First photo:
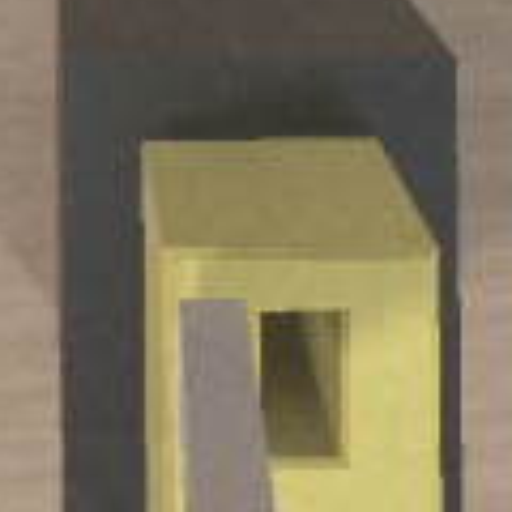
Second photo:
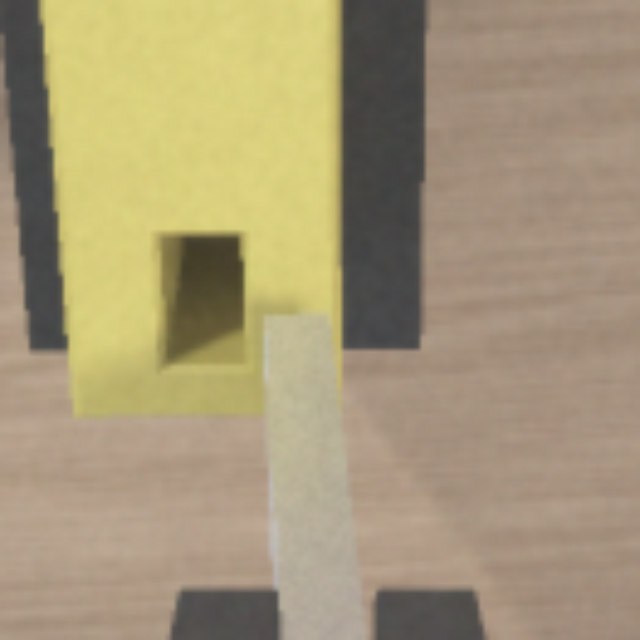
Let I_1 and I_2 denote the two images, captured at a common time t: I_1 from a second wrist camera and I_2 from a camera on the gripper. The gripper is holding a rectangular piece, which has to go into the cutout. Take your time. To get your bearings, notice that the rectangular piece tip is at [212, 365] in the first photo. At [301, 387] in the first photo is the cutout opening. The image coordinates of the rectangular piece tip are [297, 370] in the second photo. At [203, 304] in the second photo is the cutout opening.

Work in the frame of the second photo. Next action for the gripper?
Swing the rectangular piece's tail end 3 degrees left, pivoting on its tip. Move the rectangular piece 9.6 mm left and 3.7 mm towards the camera. Then push it straight in.
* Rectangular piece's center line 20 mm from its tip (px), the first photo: [222, 476]
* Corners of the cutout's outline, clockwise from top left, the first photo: [260, 313], [341, 313], [343, 462], [261, 462]
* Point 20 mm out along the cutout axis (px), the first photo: [337, 502]
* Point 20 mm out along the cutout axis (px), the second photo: [189, 411]
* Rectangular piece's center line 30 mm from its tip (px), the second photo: [311, 555]
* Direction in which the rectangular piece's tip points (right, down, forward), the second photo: [-0.05, -0.48, 0.88]
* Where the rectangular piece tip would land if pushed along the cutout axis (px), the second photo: [298, 345]
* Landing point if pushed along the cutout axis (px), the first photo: [207, 341]
